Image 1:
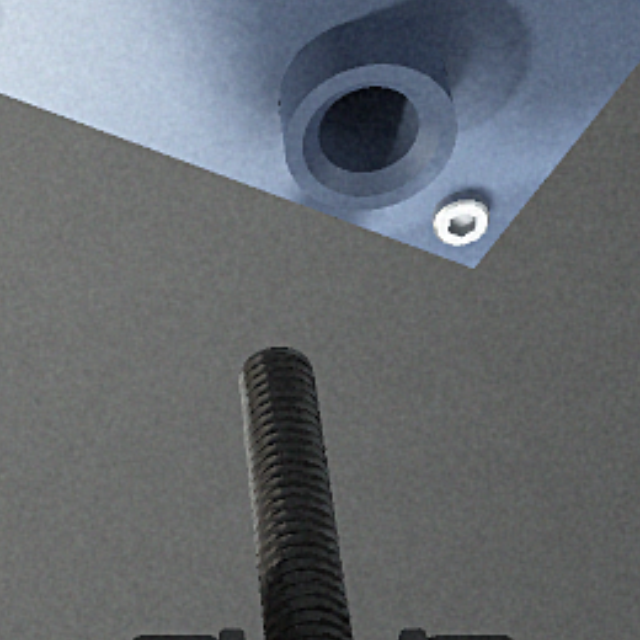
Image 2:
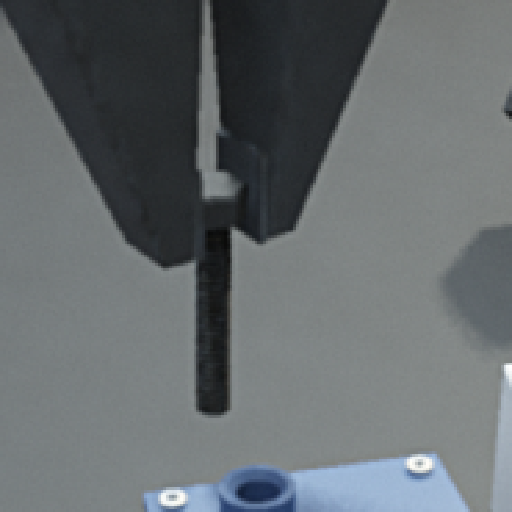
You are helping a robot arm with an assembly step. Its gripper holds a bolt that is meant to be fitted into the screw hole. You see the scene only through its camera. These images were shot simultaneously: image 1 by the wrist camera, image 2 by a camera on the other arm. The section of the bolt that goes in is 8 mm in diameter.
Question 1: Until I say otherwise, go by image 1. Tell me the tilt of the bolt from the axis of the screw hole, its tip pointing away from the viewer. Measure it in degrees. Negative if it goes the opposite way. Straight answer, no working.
5
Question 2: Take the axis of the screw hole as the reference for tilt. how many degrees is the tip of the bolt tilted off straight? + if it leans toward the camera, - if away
-5°
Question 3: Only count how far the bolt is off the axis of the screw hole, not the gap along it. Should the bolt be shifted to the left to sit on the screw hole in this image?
No
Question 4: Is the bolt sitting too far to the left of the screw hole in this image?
Yes
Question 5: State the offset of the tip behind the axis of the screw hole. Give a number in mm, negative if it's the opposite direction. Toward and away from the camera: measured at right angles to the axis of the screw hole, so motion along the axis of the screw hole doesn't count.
24.2
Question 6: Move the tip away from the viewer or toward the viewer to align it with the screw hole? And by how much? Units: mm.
Toward, 24.2 mm
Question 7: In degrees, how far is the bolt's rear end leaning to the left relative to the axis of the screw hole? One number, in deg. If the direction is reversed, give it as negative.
-1
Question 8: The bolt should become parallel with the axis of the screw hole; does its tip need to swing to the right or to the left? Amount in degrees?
Right, 1°
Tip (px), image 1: (276, 374)
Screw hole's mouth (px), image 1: (370, 141)
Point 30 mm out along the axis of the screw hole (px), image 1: (410, 365)
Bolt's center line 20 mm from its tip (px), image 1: (292, 506)
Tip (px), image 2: (213, 407)
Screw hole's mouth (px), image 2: (257, 486)
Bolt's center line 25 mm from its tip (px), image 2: (213, 309)
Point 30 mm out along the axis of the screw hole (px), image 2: (253, 359)
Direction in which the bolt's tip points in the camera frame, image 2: [-0.09, 0.77, 0.63]
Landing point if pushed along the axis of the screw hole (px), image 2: (214, 422)
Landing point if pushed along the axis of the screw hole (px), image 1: (273, 348)
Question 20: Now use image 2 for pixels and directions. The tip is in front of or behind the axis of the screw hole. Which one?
Behind
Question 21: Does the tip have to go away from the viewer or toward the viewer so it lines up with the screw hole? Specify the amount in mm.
Toward, 25.6 mm
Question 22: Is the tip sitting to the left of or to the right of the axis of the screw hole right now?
Left
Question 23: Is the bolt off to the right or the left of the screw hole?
It's off to the left.
